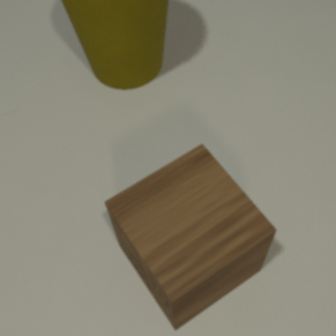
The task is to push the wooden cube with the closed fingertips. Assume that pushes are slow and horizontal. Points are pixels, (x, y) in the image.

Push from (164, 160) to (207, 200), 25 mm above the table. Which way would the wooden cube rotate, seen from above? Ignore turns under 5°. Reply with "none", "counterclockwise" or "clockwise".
clockwise
